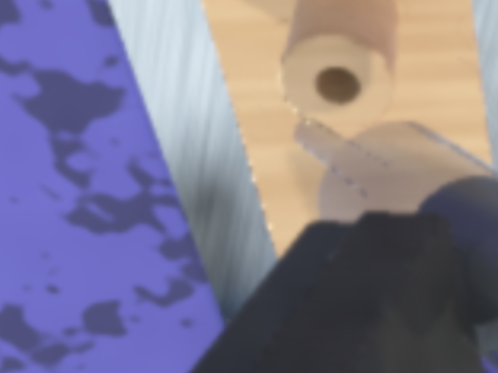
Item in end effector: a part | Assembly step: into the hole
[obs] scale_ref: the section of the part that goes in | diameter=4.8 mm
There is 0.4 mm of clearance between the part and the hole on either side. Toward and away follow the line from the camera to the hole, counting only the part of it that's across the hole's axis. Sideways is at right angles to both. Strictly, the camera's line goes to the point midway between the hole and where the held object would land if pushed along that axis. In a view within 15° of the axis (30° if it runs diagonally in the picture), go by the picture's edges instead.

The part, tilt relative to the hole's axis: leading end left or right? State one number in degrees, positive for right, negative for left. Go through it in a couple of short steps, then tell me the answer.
Leading end at (308, 132)
30 mm back along its center line: (440, 223)
If it were straight, that would be at (283, 265)
The difference has a component of 148.9 px right
At about 9.8 px/mm, that's 148.9 / 9.8 = 15.2 mm
Its tail end leans asin(15.2 / 30) = 30° that way, so its leading end points left
Answer: -30
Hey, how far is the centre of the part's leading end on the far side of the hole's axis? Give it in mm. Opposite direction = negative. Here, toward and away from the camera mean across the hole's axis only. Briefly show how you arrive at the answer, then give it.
Leading end at (308, 132), hole at (337, 85)
Gap along the axis ≈ 3.9 mm
Pushed straight in, it lands at (310, 118)
Its miss has a component of 37.4 px farther from the camera
Scale that way ≈ 6.61 px/mm
Offset = 37.4 / 6.61 = 5.7 mm
Answer: 5.7
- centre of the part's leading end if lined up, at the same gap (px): (335, 98)
